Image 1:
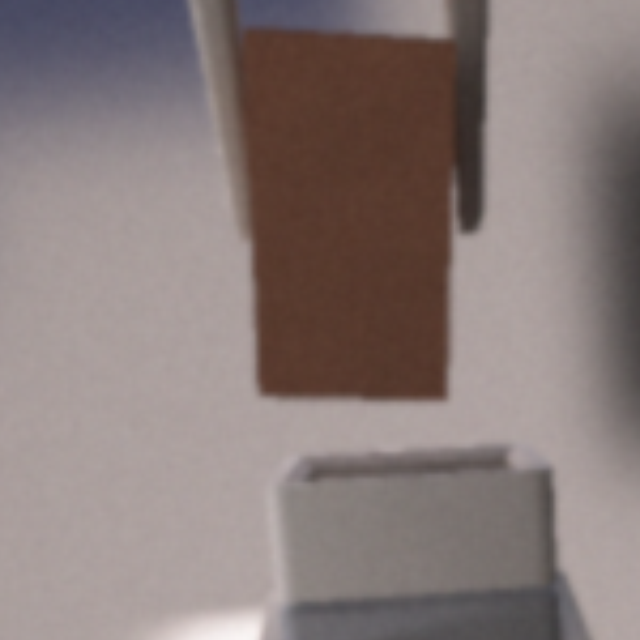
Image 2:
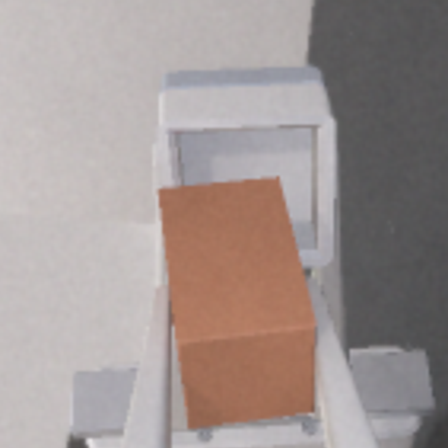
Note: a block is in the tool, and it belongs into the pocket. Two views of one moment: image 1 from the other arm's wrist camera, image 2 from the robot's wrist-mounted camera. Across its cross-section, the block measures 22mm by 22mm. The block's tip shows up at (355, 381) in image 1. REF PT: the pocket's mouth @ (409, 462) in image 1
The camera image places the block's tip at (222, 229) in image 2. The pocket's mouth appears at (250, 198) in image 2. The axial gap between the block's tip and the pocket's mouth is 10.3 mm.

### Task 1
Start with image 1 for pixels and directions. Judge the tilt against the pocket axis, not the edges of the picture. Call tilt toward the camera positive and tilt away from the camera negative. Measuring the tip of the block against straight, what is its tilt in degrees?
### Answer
-9°
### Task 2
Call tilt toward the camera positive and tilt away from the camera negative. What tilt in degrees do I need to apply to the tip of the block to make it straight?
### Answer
+9°
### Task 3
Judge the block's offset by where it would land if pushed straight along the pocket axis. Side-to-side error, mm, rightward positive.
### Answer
-6 mm
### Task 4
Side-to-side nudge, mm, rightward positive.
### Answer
6 mm
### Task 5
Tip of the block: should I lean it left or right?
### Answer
Right.
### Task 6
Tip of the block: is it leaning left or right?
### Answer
Left.
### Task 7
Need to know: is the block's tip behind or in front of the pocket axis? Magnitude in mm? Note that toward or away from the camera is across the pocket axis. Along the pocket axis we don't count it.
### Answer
0 mm
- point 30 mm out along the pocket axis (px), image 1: (391, 211)
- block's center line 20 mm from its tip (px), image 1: (354, 210)
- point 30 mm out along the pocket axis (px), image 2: (259, 286)
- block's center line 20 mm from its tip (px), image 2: (235, 303)
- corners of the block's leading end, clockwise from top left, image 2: (159, 188), (276, 177), (277, 265), (171, 276)
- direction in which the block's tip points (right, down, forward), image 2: [-0.18, -0.77, 0.61]
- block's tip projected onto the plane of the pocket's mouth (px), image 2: (220, 201)
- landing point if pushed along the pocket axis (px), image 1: (362, 465)
